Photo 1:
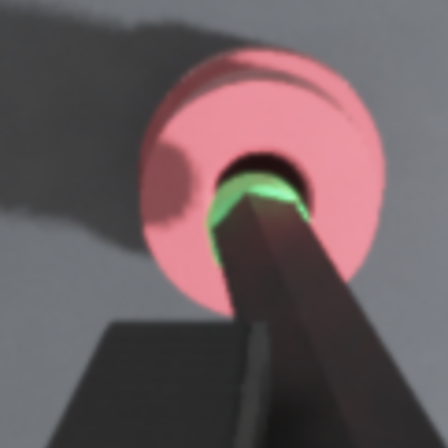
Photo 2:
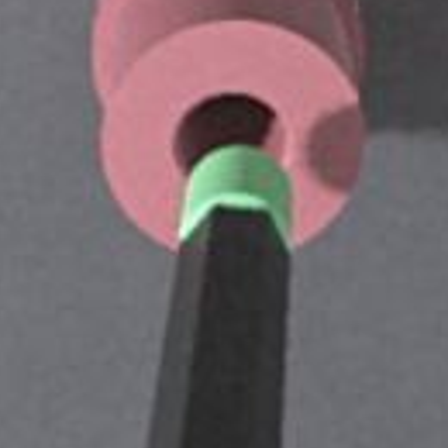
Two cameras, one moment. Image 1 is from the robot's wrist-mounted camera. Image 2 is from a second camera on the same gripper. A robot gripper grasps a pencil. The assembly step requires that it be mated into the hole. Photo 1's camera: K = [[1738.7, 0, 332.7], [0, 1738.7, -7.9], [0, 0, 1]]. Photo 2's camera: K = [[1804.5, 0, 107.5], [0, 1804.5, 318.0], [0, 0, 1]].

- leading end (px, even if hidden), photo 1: x=253, y=220
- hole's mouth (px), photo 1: x=260, y=200
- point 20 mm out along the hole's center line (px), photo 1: x=258, y=228
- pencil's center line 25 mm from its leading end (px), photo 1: x=271, y=263
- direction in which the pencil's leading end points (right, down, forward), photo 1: [-0.11, -0.02, 0.99]
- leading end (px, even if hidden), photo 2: x=241, y=190
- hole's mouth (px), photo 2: x=232, y=145
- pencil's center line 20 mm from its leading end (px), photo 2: x=230, y=294
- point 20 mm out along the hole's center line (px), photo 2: x=238, y=237
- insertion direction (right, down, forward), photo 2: [0.04, -0.50, 0.87]
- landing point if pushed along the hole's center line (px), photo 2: x=238, y=140
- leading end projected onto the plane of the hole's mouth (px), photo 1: x=254, y=204
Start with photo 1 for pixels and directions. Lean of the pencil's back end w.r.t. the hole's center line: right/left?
right
